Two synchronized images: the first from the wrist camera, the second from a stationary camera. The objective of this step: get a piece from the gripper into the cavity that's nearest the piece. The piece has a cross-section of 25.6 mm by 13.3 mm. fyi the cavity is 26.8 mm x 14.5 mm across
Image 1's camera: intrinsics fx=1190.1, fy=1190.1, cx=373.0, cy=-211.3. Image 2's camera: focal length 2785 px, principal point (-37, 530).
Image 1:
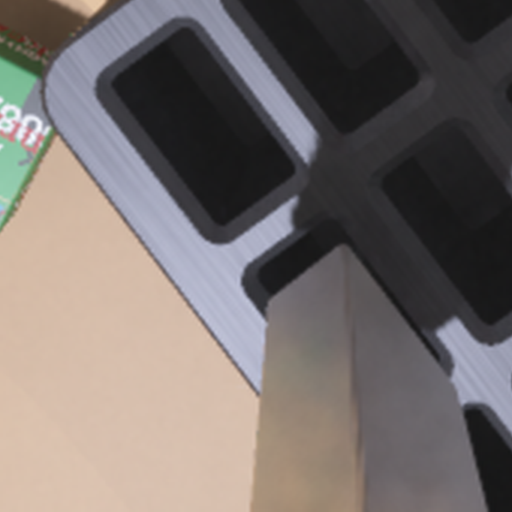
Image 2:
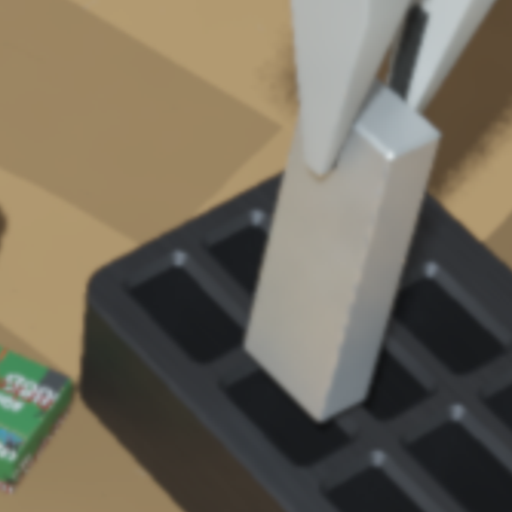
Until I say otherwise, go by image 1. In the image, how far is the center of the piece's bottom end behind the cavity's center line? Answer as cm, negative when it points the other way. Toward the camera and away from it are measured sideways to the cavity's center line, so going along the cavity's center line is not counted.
-0.19
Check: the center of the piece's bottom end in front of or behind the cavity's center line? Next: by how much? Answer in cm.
in front, 0.19 cm
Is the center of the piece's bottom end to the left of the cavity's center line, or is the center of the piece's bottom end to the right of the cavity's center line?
right
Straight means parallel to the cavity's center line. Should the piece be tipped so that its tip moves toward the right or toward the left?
Its tip should move toward the right.
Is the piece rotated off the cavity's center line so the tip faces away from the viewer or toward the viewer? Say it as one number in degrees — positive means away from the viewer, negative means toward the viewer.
+4
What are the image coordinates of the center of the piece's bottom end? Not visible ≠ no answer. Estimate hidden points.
(362, 345)
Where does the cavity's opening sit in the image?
(347, 323)
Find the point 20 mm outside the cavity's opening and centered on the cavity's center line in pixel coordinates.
(342, 402)
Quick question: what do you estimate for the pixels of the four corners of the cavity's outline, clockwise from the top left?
(250, 278), (332, 219), (444, 368), (363, 426)
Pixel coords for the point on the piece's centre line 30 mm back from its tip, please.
(374, 469)
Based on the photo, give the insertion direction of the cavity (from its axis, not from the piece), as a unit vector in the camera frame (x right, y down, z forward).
[0.01, -0.04, 1.00]
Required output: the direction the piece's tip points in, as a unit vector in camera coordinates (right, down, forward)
[-0.05, 0.02, 1.00]
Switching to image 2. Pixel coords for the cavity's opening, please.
(288, 407)
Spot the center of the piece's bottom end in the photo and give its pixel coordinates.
(303, 373)
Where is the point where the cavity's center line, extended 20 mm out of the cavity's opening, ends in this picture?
(298, 348)
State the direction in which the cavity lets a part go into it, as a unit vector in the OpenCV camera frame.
[-0.01, 0.59, 0.81]
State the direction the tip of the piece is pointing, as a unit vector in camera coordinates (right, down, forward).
[-0.08, 0.63, 0.77]
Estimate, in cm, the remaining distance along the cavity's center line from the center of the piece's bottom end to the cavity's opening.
0.95 cm
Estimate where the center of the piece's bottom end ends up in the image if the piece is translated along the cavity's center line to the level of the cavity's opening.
(298, 401)
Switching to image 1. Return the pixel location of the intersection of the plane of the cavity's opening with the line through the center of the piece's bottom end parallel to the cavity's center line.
(363, 311)
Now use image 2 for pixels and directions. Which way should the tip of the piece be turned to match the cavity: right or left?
Right
